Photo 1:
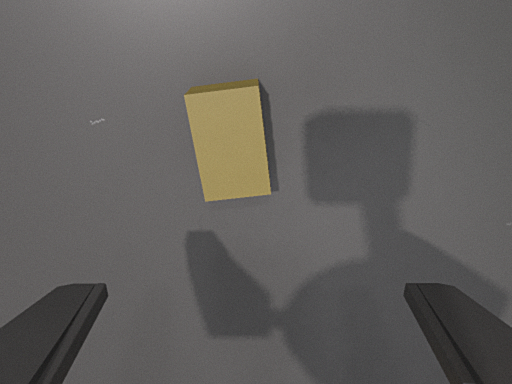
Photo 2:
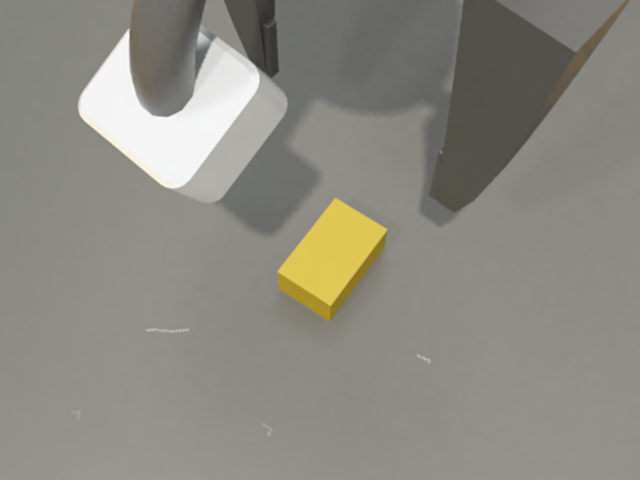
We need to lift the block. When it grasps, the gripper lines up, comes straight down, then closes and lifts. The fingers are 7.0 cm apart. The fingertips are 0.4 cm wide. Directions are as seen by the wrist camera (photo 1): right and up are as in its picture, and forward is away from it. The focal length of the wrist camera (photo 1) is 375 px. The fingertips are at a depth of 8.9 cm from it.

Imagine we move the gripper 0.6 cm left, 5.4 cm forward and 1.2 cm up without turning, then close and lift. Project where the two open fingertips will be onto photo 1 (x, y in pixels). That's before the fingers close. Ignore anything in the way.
(148, 219) and (331, 219)

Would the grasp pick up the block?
No.

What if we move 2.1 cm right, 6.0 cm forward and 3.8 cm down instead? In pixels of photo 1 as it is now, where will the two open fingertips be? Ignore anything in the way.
(221, 345) and (398, 345)

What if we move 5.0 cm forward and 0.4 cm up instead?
(161, 242) and (350, 242)

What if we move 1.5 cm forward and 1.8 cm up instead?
(129, 208) and (382, 208)

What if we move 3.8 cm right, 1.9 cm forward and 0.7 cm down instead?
(266, 295) and (509, 294)
